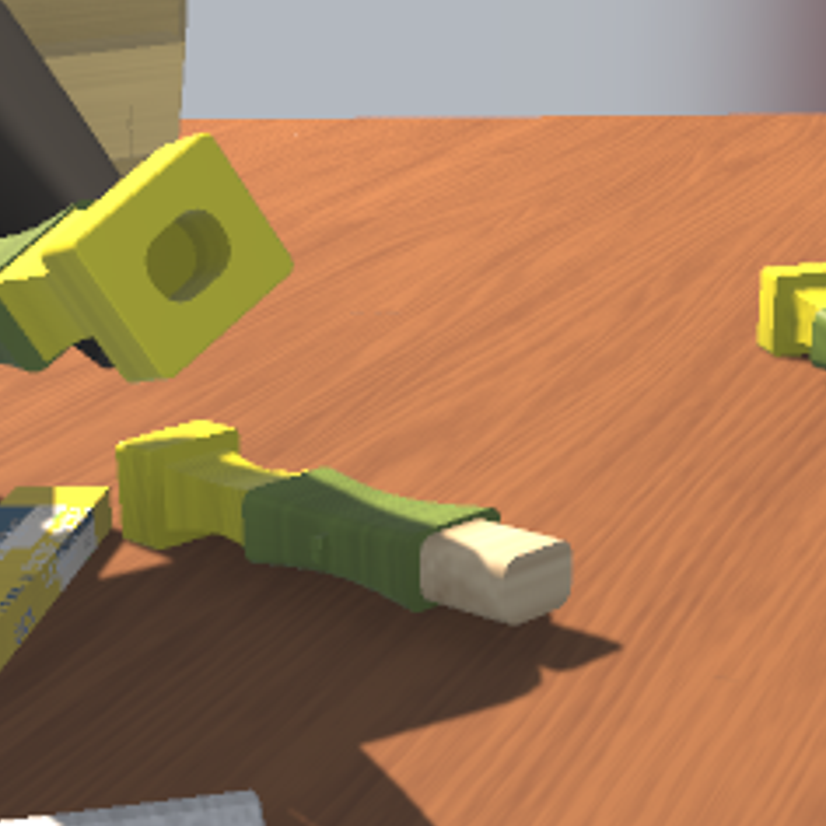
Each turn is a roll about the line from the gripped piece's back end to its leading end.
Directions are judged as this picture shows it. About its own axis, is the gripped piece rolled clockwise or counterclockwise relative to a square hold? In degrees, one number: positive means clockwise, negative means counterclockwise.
-27.9

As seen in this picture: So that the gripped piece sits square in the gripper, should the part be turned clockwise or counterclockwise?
clockwise
